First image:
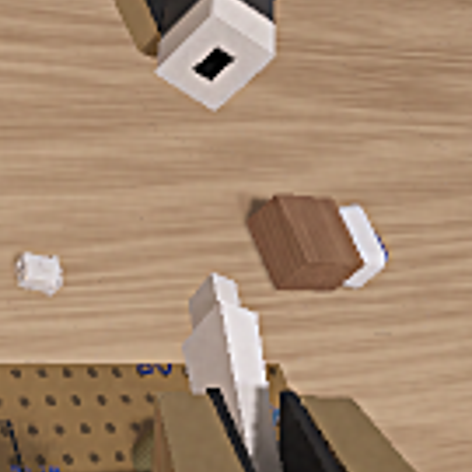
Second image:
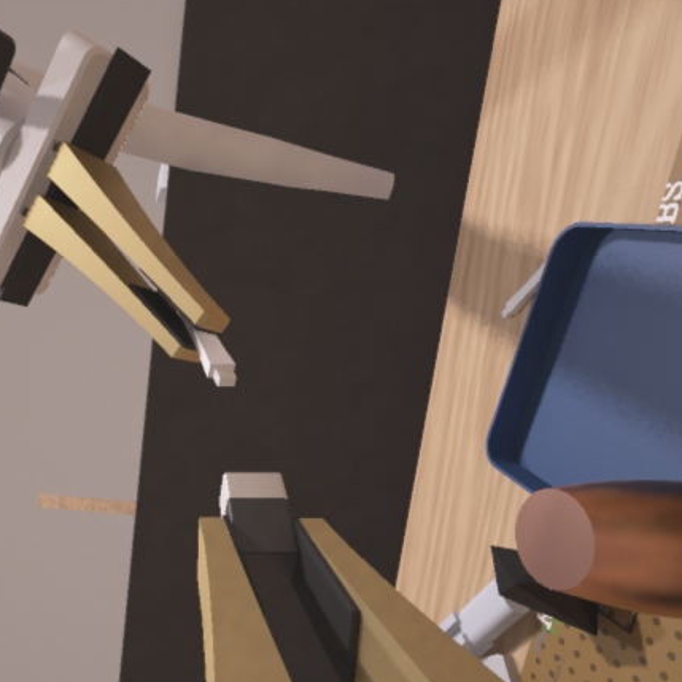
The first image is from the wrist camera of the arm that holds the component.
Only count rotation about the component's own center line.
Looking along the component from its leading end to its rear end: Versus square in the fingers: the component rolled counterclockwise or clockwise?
counterclockwise

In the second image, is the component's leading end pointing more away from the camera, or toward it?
toward

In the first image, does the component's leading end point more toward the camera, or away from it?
away

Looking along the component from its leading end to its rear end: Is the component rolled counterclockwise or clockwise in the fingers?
counterclockwise

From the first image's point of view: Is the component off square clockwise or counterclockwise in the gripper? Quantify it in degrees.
clockwise, 26 deg
